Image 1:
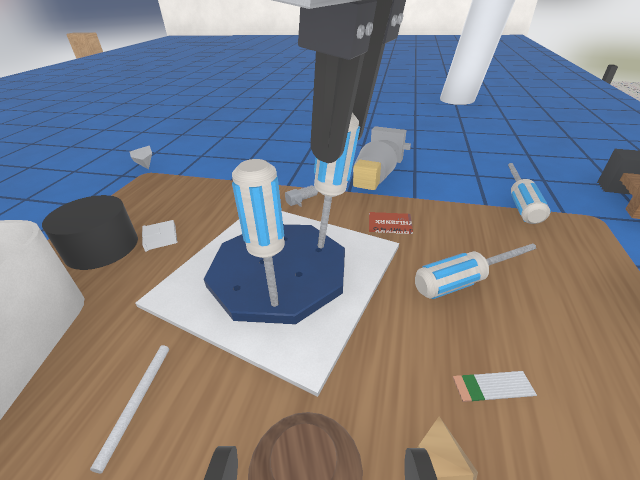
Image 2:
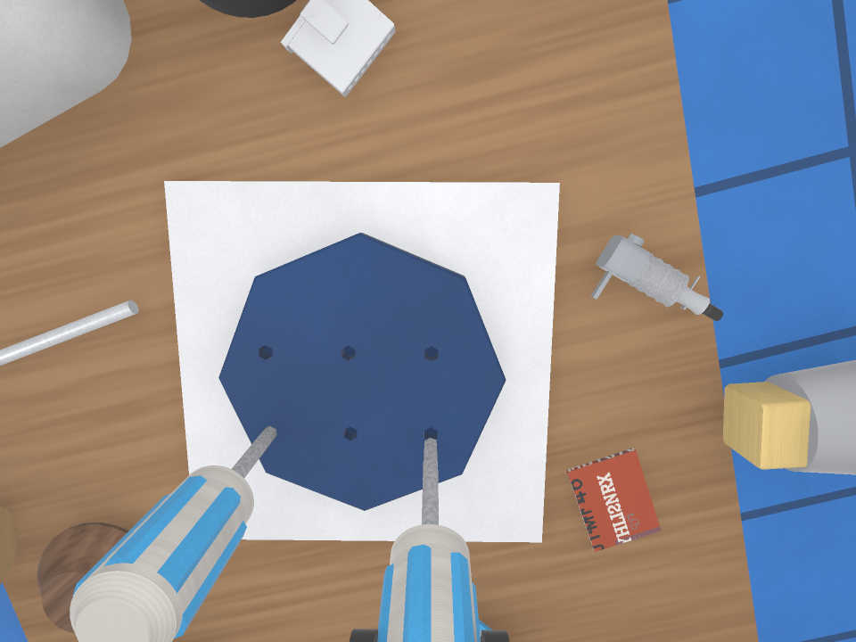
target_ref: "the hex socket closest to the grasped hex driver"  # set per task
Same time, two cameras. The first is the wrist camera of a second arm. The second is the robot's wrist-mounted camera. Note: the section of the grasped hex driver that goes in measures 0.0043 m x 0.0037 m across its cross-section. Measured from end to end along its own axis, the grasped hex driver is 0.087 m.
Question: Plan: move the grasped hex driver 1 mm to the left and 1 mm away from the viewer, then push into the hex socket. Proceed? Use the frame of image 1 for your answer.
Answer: Not yet. Swing the grasped hex driver's rear end 8 degrees to the left and 4 degrees away from the viewer, pivoting on its tip. Twist it 7 degrees clockwise, as seen from its rear end. Then make that move, and push it straight in.
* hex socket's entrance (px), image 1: (318, 249)
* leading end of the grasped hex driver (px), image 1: (320, 246)
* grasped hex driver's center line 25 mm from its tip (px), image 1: (325, 215)
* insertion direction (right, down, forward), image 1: [0.03, 0.79, 0.61]
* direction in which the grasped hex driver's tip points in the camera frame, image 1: [-0.11, 0.74, 0.66]
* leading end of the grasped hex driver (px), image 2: (430, 443)
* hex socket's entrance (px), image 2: (430, 434)
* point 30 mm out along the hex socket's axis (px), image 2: (430, 480)
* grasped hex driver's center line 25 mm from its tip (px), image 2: (430, 495)
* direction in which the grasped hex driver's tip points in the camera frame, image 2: [0.01, -0.33, 0.94]
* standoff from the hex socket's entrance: 3 mm
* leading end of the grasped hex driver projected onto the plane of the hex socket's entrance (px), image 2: (430, 438)
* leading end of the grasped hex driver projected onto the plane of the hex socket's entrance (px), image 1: (320, 250)

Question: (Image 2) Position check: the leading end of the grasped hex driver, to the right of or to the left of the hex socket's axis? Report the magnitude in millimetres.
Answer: 0 mm
